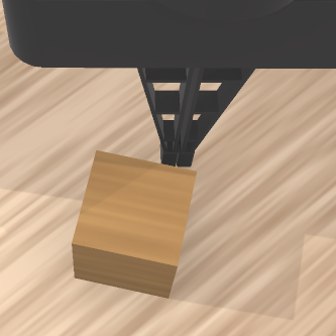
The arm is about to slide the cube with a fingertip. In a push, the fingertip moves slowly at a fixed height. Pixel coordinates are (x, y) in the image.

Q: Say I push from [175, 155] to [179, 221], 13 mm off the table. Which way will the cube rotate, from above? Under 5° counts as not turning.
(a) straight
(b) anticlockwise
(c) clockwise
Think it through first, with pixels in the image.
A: In the image, it goes mostly down.
The center of mass is at [133, 226]. Projected to the push's height, it's at [132, 234].
The push's line passes right of the center of mass.
Pushing down, right of the center of mass, turns it clockwise.
Answer: c
